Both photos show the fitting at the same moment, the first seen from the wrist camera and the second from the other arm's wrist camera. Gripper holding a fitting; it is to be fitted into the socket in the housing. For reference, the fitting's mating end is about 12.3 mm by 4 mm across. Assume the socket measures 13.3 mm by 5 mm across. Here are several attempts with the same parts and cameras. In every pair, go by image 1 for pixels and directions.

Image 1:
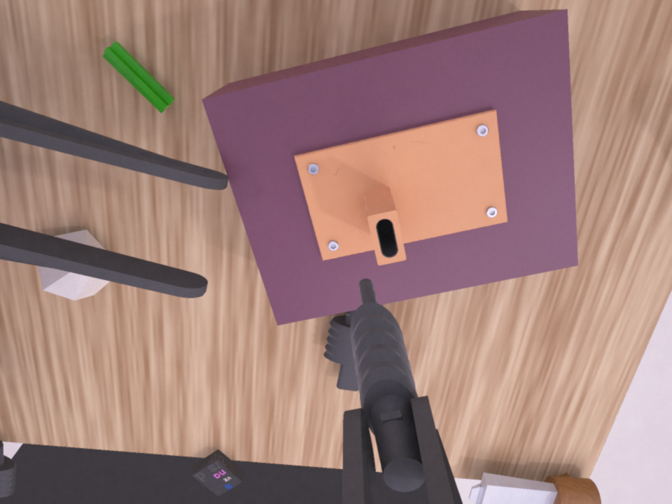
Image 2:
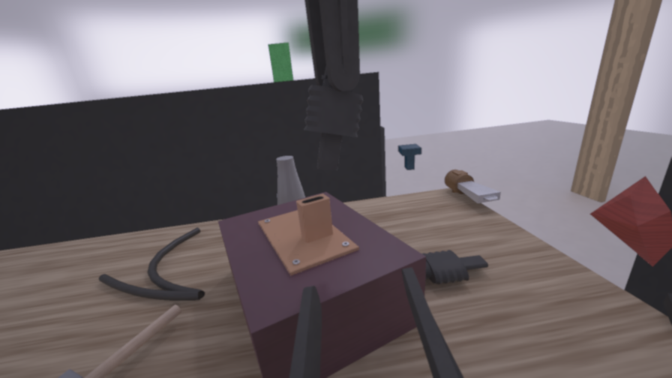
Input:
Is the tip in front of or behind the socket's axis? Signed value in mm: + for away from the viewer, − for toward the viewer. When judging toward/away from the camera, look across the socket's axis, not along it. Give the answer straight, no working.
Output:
7.8

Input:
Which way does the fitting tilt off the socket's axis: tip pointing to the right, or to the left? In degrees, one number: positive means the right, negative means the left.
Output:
-3

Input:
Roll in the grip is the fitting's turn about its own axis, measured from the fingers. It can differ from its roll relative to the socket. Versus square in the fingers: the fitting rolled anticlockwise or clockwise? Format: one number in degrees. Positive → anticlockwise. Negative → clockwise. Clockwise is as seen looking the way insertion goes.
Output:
0

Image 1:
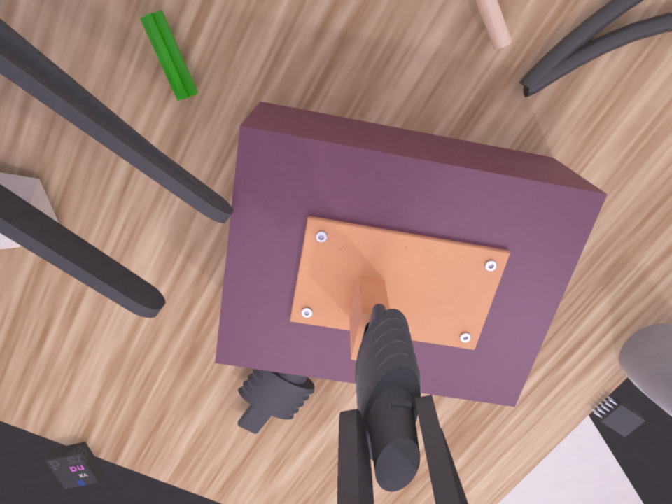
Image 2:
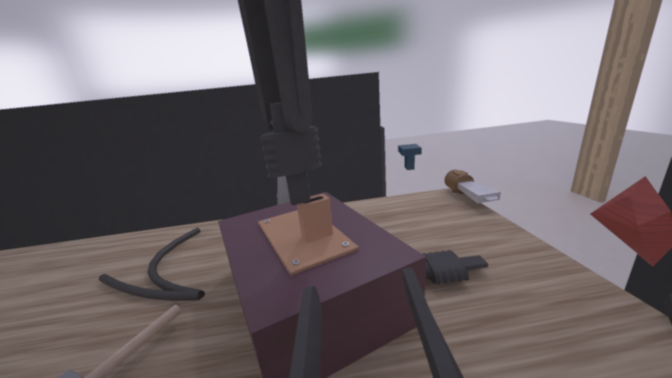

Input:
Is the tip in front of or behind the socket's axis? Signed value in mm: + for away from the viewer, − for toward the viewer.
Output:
-7.2

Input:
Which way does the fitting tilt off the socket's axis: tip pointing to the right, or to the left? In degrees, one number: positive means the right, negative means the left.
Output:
0

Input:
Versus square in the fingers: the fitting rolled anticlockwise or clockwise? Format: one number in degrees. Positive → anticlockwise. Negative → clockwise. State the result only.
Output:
-23

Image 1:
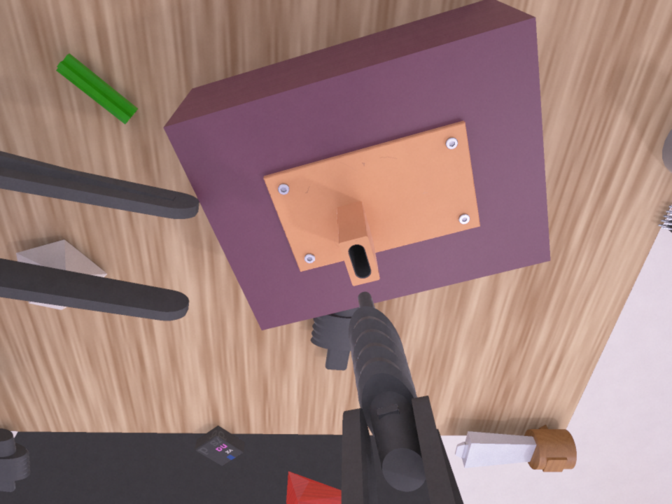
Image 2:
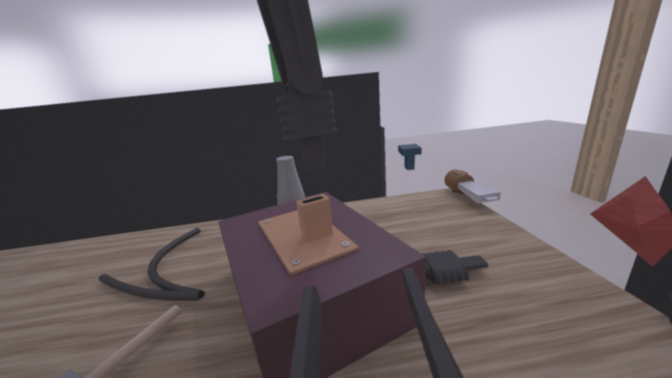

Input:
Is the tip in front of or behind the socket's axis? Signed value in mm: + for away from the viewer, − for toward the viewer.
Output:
4.2

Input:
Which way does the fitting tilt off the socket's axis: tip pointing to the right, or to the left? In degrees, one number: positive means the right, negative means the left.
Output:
-3

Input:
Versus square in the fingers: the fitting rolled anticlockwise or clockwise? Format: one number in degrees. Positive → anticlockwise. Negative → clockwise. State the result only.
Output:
3

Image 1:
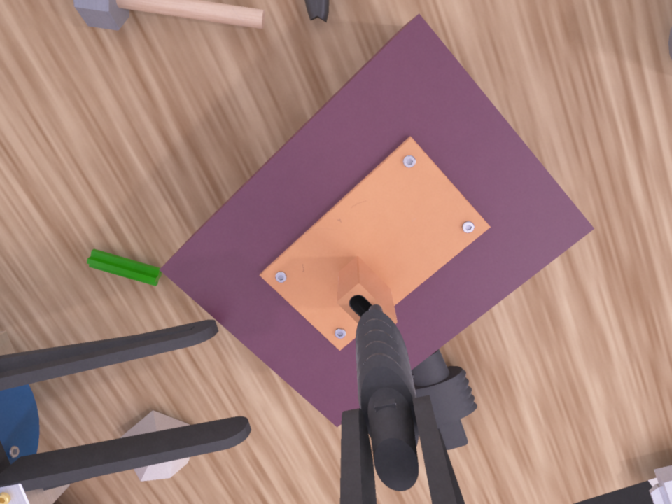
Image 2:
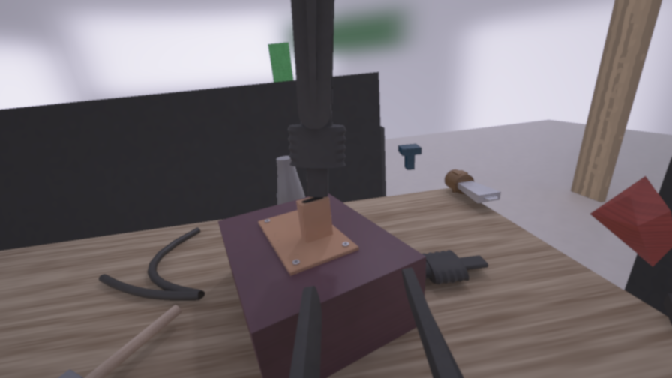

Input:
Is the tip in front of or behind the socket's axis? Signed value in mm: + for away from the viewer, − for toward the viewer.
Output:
2.7

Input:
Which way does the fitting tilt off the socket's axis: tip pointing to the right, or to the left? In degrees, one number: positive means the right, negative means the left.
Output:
0

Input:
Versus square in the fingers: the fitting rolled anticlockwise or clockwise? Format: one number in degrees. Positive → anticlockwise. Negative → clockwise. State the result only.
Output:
0

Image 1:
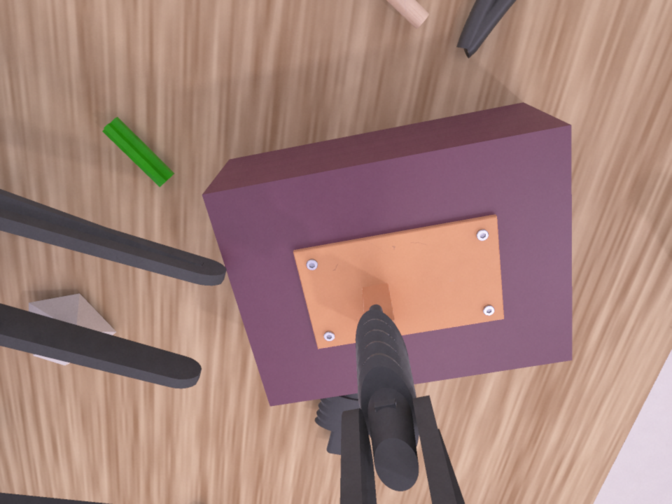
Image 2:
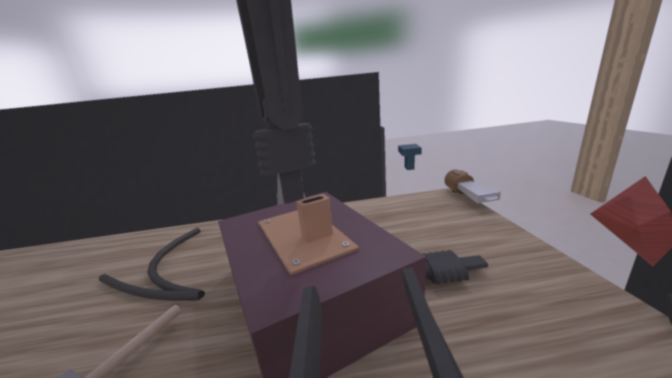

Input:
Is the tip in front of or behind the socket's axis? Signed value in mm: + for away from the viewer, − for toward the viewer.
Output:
-11.3

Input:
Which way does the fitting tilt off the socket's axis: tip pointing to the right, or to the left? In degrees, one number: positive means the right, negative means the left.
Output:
0

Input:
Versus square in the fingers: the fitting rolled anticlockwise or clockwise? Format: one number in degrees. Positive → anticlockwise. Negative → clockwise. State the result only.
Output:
0
